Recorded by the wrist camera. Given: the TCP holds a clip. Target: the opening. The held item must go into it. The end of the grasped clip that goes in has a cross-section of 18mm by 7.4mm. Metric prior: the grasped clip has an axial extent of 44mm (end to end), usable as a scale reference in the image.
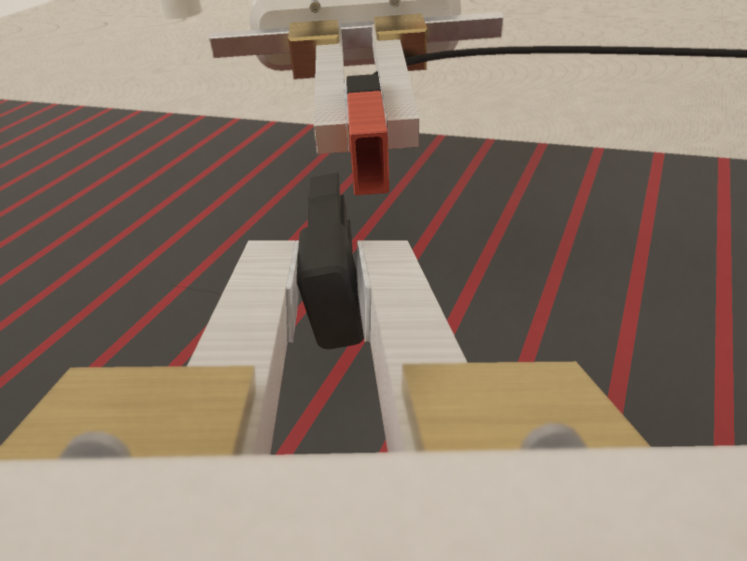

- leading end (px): (331, 202)
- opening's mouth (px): (370, 164)
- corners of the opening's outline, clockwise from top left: (355, 138), (382, 136), (384, 189), (358, 191)
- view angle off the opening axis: 30.9 degrees
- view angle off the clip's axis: 30.7 degrees
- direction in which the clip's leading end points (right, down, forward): [-0.05, -0.61, 0.79]
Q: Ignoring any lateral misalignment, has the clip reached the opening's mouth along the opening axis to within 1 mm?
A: no
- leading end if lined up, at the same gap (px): (375, 218)
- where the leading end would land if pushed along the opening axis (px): (330, 148)
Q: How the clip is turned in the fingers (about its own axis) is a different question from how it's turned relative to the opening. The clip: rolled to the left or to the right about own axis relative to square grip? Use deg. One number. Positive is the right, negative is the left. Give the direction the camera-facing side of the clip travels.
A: -12.9
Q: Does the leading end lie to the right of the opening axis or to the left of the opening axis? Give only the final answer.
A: left
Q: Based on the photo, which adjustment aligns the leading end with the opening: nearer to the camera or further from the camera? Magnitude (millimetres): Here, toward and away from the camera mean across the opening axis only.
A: 6.2 mm further
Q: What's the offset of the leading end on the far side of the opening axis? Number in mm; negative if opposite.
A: -6.2
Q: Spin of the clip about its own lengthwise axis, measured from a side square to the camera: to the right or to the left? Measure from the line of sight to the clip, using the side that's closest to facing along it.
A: left
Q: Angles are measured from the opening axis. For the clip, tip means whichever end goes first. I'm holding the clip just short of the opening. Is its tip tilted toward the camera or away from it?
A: Away from the camera.
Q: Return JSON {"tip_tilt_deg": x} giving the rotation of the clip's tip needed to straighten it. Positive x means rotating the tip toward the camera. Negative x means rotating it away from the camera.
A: {"tip_tilt_deg": 3.3}
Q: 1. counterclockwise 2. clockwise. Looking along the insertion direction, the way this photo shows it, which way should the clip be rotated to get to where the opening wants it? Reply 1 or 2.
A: 2
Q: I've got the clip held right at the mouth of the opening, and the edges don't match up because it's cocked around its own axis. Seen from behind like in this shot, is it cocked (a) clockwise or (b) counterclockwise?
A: b
